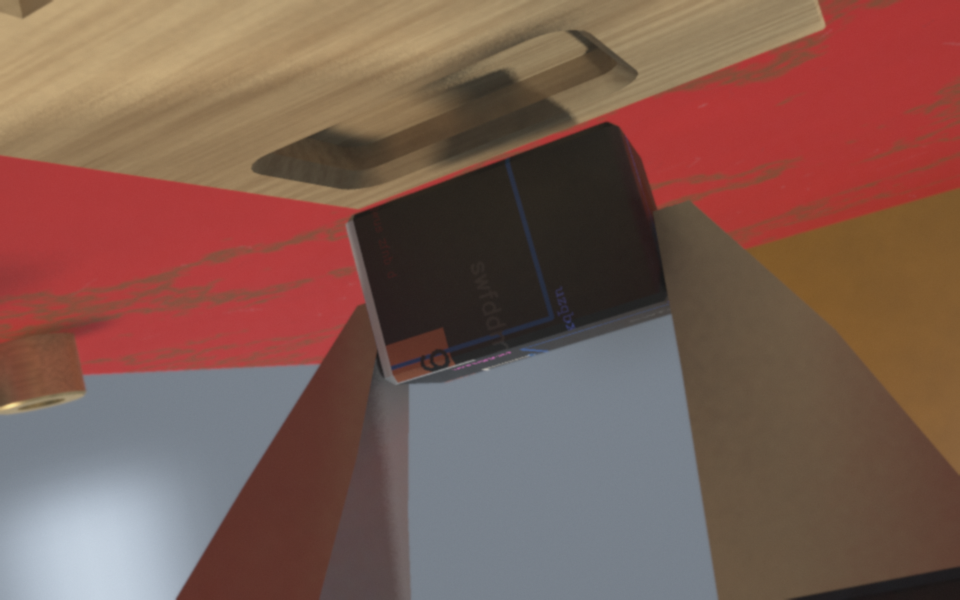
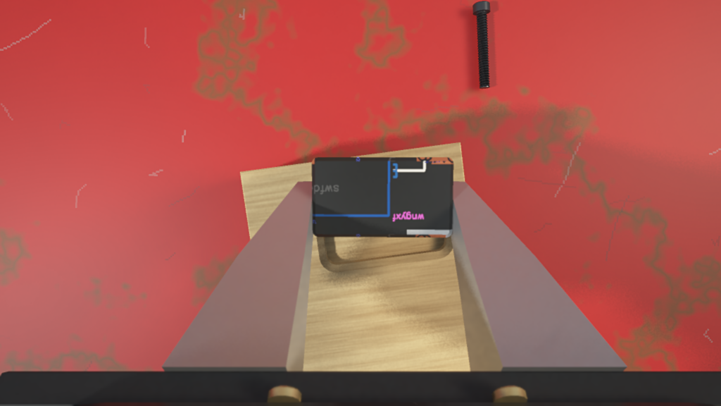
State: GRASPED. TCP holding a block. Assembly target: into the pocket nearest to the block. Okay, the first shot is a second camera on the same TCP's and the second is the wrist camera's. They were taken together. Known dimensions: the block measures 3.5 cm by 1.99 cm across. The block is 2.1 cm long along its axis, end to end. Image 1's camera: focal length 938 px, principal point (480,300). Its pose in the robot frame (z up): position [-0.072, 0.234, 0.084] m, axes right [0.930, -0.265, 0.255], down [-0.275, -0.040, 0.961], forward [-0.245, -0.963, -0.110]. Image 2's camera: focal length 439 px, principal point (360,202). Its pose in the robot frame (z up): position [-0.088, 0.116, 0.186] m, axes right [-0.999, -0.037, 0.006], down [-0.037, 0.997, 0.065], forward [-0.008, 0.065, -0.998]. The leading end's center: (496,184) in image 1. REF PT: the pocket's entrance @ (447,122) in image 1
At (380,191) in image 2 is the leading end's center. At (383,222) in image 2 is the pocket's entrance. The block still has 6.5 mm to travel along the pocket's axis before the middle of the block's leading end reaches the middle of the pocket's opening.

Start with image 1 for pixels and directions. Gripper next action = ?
Swing the block's rear end 3 degrees farther from the camera, pivoting on its leading end. Twist it 8 degrees counterclockwise, as seen from its rear end. Shift the block 4 mm left and 9 mm closer to the camera. Then push it straight in.

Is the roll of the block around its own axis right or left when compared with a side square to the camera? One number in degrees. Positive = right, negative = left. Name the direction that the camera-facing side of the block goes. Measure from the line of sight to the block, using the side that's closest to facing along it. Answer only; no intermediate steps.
-13
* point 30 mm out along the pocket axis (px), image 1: (513,371)
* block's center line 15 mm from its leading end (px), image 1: (528,298)
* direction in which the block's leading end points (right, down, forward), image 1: [-0.26, -0.95, 0.16]
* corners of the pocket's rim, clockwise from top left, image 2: (316,193), (439,176), (448,251), (327,267)
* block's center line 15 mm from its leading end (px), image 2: (381,195)
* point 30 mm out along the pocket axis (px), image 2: (390,235)
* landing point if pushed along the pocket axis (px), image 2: (379,190)
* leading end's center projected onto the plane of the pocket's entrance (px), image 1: (482,135)

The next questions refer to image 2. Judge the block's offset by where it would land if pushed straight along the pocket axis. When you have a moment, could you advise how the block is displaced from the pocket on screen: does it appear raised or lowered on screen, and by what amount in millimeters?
Raised, 10 mm
